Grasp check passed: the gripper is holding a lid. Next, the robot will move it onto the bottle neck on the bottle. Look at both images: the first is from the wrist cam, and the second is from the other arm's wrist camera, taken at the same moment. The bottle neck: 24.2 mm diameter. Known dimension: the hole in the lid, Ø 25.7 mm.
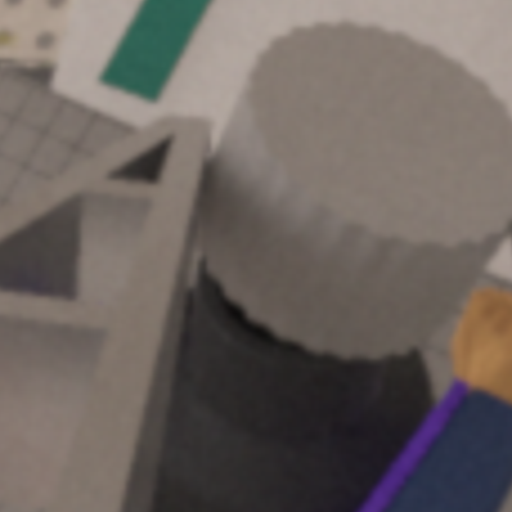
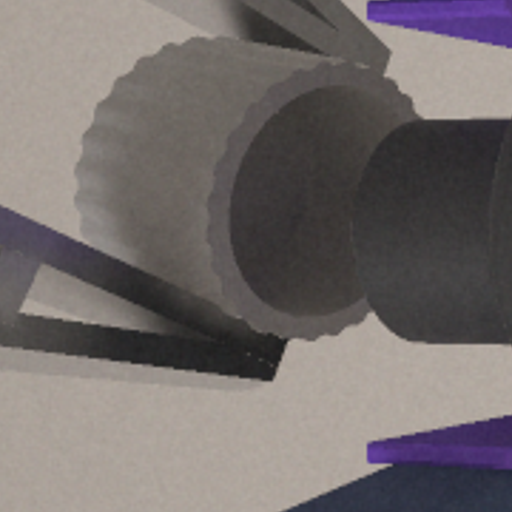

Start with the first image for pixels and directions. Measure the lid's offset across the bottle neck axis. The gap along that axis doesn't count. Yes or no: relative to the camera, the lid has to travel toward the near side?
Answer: No
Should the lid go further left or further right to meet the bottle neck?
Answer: left
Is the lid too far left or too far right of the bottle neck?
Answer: right
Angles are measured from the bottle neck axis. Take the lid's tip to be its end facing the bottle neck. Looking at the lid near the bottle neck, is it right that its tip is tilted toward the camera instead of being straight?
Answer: Yes
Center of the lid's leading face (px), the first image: [330, 242]
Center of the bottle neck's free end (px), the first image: [300, 282]
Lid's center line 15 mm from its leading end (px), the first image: [381, 150]
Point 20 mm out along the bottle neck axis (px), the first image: [322, 162]
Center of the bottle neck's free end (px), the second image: [423, 231]
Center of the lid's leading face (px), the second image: [330, 202]
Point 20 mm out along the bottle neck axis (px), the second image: [264, 231]
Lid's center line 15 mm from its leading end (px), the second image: [228, 178]
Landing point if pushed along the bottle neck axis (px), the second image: [415, 201]
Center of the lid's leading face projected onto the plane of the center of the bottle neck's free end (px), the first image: [318, 302]
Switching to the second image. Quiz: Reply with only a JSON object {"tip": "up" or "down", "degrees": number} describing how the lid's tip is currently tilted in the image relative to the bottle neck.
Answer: {"tip": "down", "degrees": 11}
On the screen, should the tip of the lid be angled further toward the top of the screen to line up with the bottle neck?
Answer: Yes
